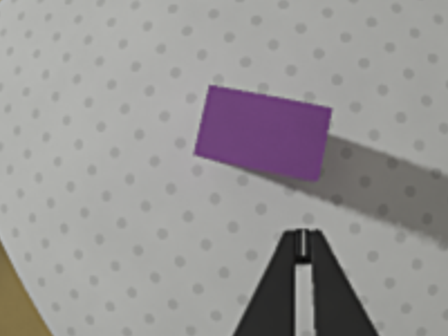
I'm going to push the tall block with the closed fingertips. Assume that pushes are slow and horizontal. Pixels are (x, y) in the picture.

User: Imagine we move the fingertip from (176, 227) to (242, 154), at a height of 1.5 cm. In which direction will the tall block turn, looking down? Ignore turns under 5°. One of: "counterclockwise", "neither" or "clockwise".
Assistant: clockwise
